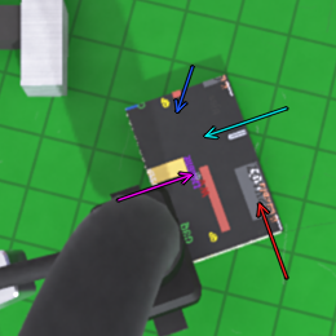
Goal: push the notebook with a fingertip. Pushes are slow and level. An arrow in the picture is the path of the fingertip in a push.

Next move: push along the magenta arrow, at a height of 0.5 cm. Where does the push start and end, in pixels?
From (118, 200) to (191, 174)

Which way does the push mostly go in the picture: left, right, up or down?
right

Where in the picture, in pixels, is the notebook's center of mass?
(203, 170)

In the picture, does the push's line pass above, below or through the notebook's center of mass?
Through it

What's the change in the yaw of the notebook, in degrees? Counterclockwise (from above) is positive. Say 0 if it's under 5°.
0
